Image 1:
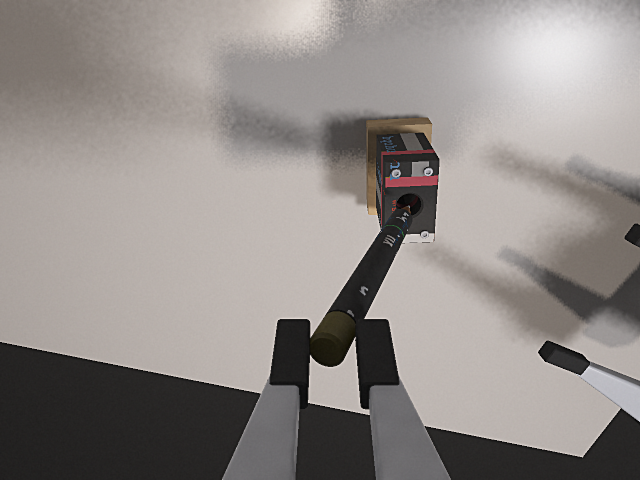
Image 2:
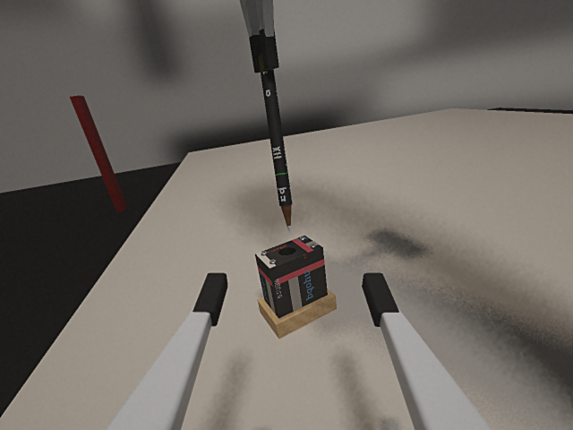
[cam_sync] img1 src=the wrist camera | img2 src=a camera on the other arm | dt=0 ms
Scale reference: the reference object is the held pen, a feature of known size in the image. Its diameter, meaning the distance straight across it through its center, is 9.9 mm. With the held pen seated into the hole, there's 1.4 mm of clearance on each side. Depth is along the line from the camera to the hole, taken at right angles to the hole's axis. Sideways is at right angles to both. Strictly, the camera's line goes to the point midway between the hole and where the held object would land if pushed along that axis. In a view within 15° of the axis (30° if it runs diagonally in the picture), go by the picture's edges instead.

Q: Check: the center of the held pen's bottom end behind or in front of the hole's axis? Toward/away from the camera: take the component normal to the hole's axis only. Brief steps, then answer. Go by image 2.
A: Image 2: leading end at [289, 232], hole at [286, 250]
Image 1: leading end at [408, 206], hole at [409, 205]
Let g be the gap along the axis, d the offset away from image 2's camera, and s the offset to the right in image 2
s ≈ 4.2 mm
In image 2 it looks 13.1 mm out along the axis: 0.87 g + 0.49 d - 0.01 s = 13.1
In image 1 it looks 0.2 mm out along the axis: 0.45 g - 0.62 d - 0.65 s = 0.2
Solving: g = 12.6 mm, d = 4.4 mm
Final answer: behind

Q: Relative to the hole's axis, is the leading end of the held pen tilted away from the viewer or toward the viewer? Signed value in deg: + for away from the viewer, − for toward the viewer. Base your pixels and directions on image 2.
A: -20
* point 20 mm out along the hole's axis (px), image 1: [415, 223]
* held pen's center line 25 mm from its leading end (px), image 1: [399, 222]
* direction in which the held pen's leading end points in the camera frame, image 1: [0.32, -0.34, 0.89]
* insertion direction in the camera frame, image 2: [0.13, 0.90, 0.42]
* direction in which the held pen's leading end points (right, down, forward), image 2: [0.14, 0.99, 0.09]
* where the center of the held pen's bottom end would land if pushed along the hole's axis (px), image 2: [291, 246]
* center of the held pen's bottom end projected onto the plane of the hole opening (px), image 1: [404, 195]
